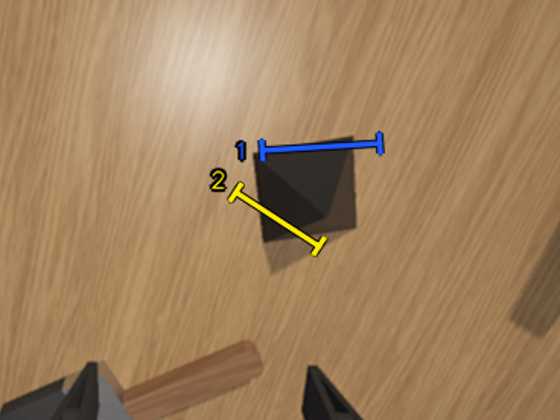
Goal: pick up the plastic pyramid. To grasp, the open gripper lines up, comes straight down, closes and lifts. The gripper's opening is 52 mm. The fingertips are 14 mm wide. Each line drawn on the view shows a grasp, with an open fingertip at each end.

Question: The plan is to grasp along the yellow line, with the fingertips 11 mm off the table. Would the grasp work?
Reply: No
